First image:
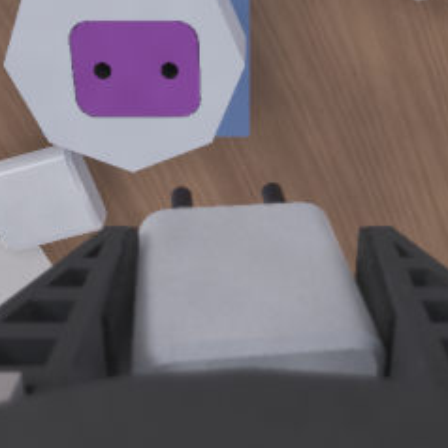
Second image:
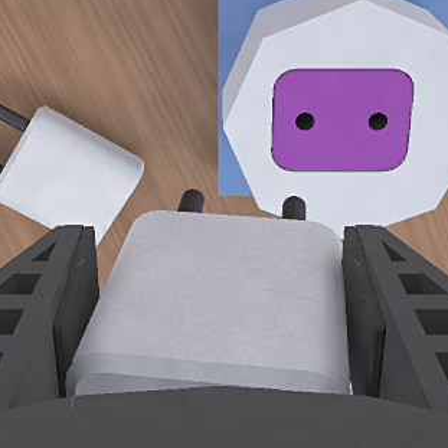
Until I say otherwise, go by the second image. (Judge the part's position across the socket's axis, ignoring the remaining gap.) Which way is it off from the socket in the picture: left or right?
Left

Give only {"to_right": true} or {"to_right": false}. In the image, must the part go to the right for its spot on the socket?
{"to_right": true}

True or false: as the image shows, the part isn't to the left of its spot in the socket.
False

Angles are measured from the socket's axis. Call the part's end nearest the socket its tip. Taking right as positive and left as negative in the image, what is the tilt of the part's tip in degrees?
6.7°

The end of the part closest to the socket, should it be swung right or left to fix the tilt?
It should be swung left.

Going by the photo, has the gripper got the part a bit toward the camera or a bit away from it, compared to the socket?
A bit toward the camera, 14 mm.

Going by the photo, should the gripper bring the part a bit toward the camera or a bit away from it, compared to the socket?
A bit away from the camera, 14 mm.

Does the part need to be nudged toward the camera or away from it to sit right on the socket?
Away from it
